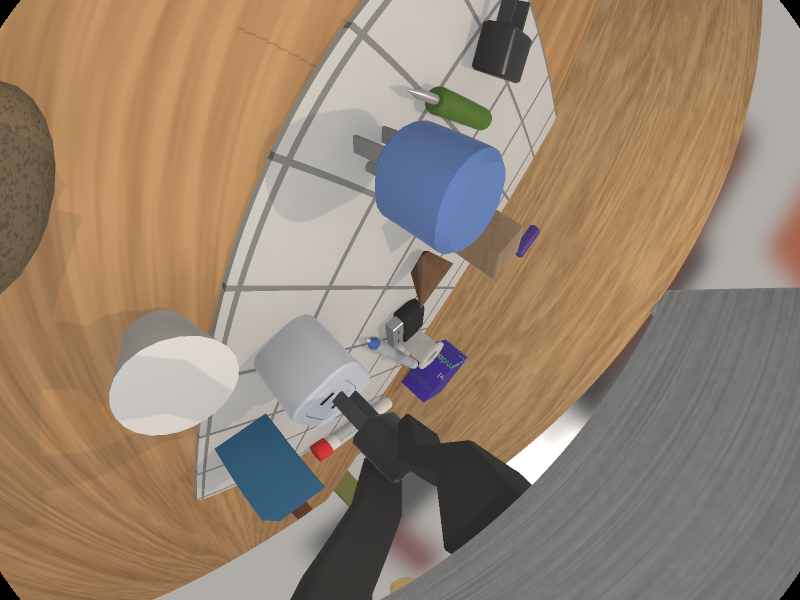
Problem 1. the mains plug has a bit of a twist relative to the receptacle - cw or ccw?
ccw

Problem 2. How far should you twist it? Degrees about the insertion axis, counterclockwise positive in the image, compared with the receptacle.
-15

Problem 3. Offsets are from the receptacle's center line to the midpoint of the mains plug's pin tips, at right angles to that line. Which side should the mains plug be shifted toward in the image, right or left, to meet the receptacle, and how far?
Left, 5.5 mm
